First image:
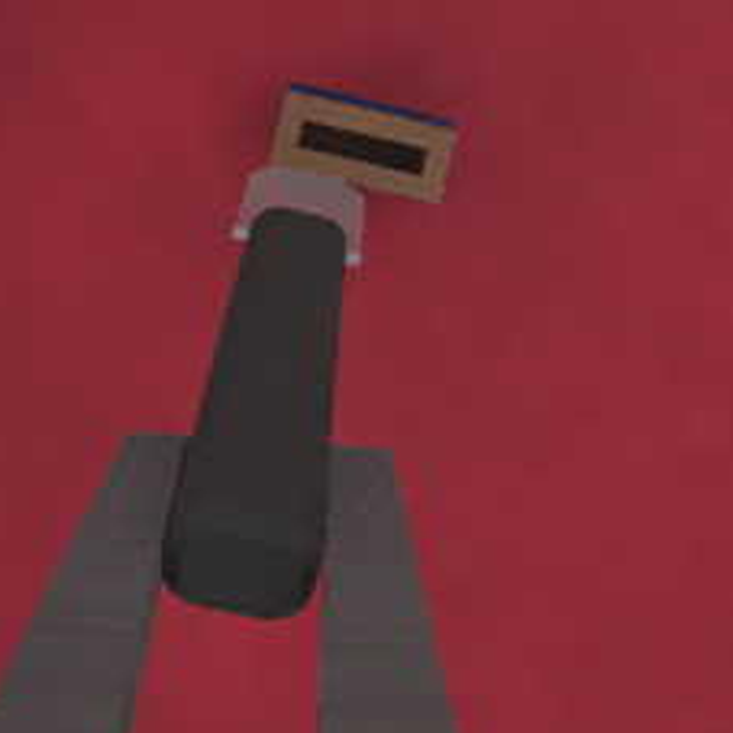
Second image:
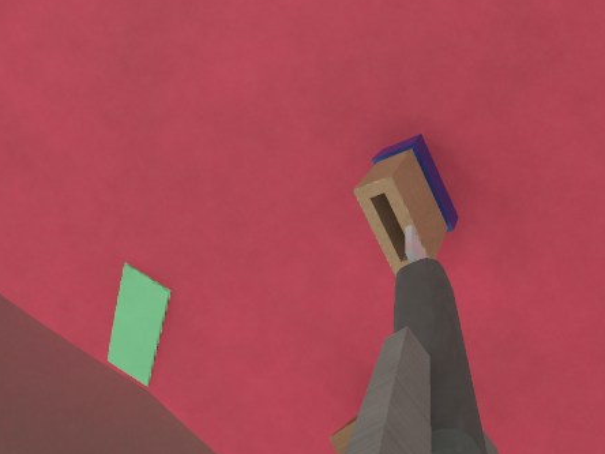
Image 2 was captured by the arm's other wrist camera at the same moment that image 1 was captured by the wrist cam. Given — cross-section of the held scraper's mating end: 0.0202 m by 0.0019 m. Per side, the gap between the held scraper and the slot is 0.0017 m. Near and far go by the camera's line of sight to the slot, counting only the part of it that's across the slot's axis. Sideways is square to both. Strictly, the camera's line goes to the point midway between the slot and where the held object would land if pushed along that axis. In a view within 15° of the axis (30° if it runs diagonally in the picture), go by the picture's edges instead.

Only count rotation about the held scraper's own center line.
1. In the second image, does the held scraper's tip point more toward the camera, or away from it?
Away

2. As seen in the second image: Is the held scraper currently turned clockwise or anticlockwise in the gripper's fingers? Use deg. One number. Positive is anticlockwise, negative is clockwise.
-10
